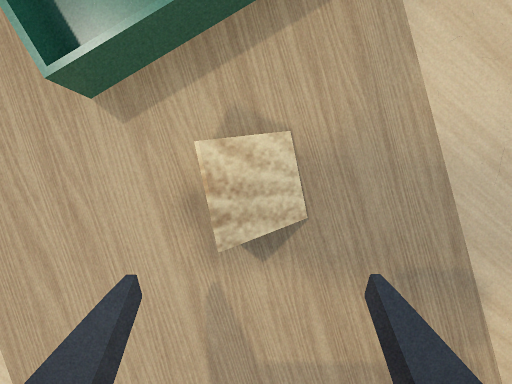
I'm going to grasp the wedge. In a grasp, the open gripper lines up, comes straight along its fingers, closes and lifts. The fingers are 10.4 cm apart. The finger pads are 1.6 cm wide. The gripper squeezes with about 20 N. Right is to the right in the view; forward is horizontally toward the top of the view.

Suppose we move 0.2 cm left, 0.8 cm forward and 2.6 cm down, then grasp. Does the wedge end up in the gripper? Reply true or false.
false

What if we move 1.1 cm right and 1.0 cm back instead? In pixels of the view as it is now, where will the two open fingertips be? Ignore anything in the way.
(163, 306) and (389, 306)

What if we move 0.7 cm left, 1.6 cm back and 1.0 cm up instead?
(116, 329) and (357, 328)
